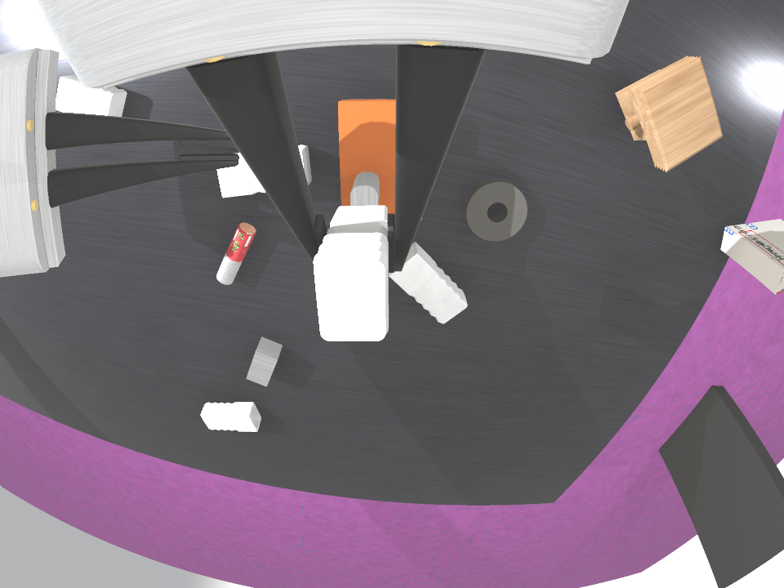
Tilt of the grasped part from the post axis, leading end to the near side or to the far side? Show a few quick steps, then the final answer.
Leading end at [363, 236]
50 mm back along its center line: [353, 289]
If it were straight, that would be at [352, 304]
The difference has a component of 14.5 px to the near side
At about 2.85 px/mm, that's 14.5 / 2.85 = 5.1 mm
Its back end leans asin(5.1 / 50) = 6° that way, so its leading end points to the far side
So: far side

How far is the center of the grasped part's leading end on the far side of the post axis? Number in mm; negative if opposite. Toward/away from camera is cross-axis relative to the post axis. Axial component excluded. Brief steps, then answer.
Leading end at [363, 236], post at [363, 204]
Gap along the axis ≈ 52.9 mm
Pushed straight on, it lands at [369, 197]
Its miss has a component of 7.6 px to the near side
Scale that way ≈ 1.75 px/mm
Offset = 7.6 / 1.75 = 4.3 mm
So: -4.3
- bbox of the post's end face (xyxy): [350, 185, 377, 222]
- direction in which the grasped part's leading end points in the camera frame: [-0.01, -0.44, 0.90]
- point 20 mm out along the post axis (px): [361, 217]
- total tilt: 6°
